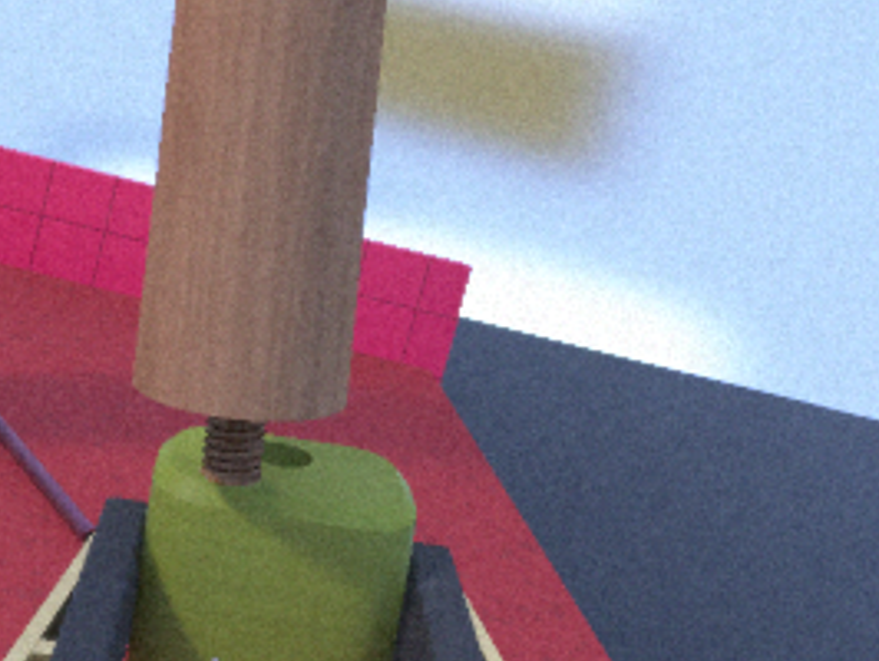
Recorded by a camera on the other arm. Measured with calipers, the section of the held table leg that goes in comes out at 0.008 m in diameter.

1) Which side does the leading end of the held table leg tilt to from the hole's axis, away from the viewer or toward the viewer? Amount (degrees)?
Toward, 3.6 degrees
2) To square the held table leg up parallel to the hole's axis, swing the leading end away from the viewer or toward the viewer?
Away
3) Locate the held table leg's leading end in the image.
[230, 475]
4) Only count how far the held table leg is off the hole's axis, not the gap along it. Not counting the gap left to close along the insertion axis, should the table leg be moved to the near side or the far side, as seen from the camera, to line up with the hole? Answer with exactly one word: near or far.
far
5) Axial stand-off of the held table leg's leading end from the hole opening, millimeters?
2 mm
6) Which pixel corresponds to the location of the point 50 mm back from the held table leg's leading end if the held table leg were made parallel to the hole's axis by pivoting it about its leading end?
[290, 81]
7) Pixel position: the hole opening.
[282, 454]
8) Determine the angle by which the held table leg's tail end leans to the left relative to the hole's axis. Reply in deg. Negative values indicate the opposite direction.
2.6
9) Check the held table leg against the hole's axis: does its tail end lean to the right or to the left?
Left
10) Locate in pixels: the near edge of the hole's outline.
[281, 467]
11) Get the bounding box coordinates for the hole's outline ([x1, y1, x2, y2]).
[252, 442, 312, 468]
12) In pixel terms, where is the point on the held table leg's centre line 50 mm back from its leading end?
[272, 80]
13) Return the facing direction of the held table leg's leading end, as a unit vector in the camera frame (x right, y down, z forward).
[-0.11, 0.99, 0.04]
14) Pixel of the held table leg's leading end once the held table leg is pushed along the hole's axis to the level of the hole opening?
[227, 493]
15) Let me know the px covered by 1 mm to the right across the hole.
7.0
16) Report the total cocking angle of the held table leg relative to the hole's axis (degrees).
4.5 degrees
